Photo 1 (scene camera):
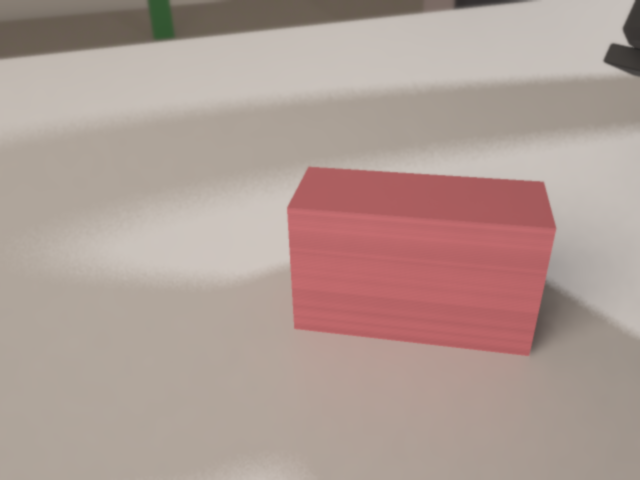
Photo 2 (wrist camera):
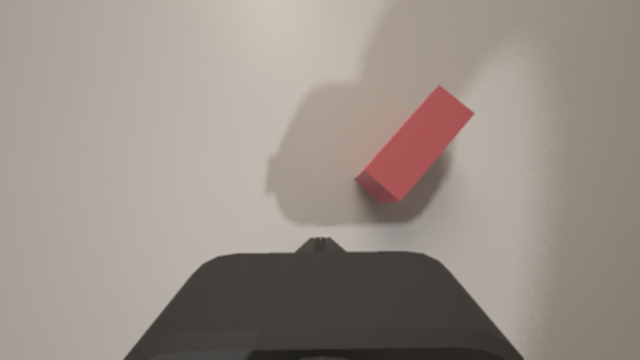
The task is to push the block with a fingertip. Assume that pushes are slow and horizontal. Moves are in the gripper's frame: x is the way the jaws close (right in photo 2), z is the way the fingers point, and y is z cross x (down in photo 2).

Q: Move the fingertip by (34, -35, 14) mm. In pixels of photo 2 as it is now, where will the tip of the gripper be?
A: (370, 183)

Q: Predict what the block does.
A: It slides along with almost no turn.
